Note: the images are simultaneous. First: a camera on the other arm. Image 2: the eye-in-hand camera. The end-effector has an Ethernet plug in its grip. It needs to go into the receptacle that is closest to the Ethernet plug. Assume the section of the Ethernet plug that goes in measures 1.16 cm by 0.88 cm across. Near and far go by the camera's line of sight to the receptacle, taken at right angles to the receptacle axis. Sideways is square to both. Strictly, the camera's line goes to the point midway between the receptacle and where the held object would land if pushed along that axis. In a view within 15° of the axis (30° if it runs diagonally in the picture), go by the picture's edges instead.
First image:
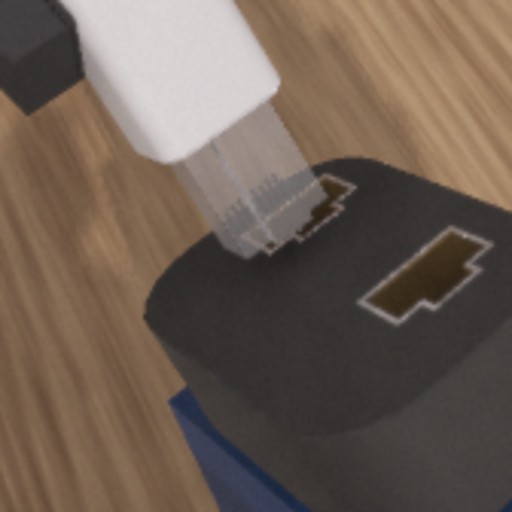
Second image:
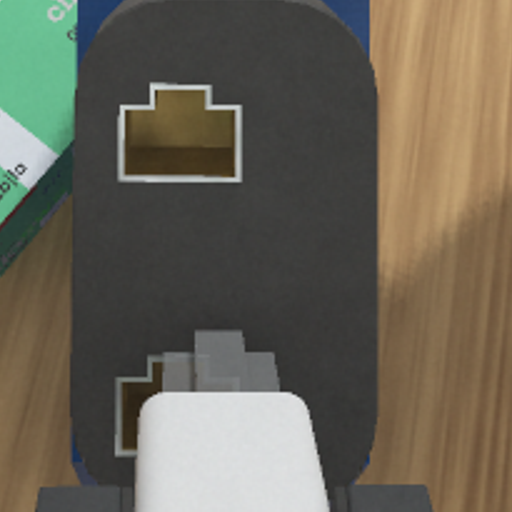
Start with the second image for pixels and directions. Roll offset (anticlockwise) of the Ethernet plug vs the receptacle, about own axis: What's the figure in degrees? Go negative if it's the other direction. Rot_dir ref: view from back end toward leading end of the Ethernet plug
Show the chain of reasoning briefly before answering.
Across its leading end, its midline runs from (163, 382) to (272, 382)
Matched to the receptacle, that would run from (163, 382) to (272, 382)
So it's rolled about 0°
Answer: 0
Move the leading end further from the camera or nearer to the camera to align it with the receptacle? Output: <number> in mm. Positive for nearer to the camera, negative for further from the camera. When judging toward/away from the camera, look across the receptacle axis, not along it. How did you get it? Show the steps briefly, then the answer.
The second image: leading end at (218, 382), receptacle at (177, 416)
The first image: leading end at (277, 223), receptacle at (298, 212)
Let g be the gap along the axis, d the offset away from the second image's camera, and s the offset to the right in the second image
s ≈ 4.3 mm
In the second image it looks -3.4 mm out along the axis: 0.38 g + 0.92 d - 0.03 s = -3.4
In the first image it looks 0.1 mm out along the axis: 0.9 g + 0.42 d - 0.13 s = 0.1
Solving: g = 3.0 mm, d = -4.8 mm
Answer: -4.8
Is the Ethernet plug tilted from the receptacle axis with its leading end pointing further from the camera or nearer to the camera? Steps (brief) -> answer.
If it were straight, the Ethernet plug would be seen about 21° from end-on
It's seen about 25° from end-on
Its back end leans 25 - 21 = 4° further from the camera, so its leading end points nearer to the camera
Answer: nearer
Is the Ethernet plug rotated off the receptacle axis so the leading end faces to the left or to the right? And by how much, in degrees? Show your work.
Leading end at (218, 382)
20 mm back along its center line: (225, 485)
If it were straight, that would be at (222, 470)
The difference has a component of 3.4 px to the right
At about 11.09 px/mm, that's 3.4 / 11.09 = 0.3 mm
Its back end leans asin(0.3 / 20) = 1° that way, so its leading end points to the left
Answer: left, 1°
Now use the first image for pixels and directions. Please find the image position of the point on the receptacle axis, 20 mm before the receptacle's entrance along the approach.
(221, 77)
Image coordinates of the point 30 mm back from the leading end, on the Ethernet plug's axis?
(140, 7)
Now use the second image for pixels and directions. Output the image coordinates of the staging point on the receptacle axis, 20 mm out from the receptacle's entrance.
(174, 508)
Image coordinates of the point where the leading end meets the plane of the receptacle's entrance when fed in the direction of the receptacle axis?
(217, 371)
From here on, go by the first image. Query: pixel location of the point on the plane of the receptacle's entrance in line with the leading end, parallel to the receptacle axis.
(288, 243)
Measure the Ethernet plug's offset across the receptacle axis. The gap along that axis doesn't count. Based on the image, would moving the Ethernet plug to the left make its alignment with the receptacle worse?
Yes
